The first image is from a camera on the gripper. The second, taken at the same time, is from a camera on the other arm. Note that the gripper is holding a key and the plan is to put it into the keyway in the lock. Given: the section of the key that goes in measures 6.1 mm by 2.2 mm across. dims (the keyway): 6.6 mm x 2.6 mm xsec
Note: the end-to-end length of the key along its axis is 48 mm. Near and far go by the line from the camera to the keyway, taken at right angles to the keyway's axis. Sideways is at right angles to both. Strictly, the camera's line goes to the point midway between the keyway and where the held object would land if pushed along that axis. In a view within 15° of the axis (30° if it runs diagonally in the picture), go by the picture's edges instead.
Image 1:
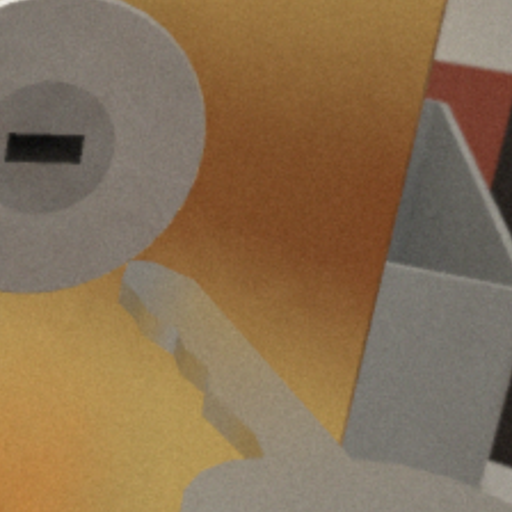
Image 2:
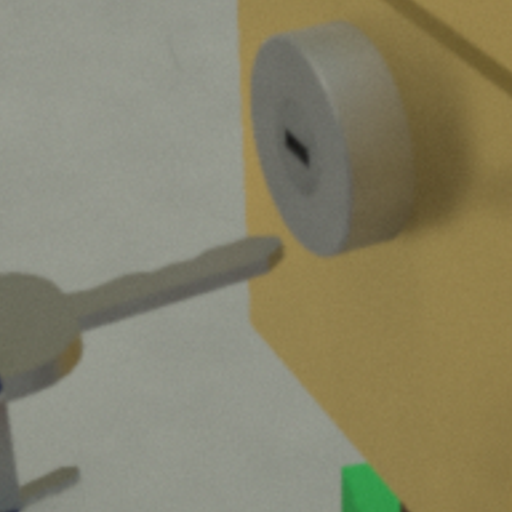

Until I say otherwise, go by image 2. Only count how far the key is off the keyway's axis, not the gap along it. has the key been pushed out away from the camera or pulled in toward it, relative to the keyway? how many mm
pulled in toward the camera, 1.2 mm
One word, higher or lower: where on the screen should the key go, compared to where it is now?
higher
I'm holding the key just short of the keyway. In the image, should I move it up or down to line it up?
up
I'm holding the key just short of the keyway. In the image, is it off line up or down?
down
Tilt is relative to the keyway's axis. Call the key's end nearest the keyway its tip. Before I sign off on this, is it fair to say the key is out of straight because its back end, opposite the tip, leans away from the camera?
Yes
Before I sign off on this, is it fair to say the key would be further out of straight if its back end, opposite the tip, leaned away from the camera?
Yes
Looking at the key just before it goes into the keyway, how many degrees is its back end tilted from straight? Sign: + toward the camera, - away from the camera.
-3.9°
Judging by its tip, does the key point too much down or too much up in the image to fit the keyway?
up
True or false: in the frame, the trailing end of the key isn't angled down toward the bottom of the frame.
False
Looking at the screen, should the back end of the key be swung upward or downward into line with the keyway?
upward
